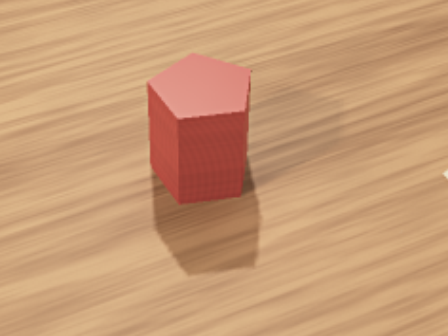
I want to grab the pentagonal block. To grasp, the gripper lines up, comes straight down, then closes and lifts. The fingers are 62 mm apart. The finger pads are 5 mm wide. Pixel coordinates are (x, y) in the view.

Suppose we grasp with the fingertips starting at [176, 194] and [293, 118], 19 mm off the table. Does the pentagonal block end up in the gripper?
No
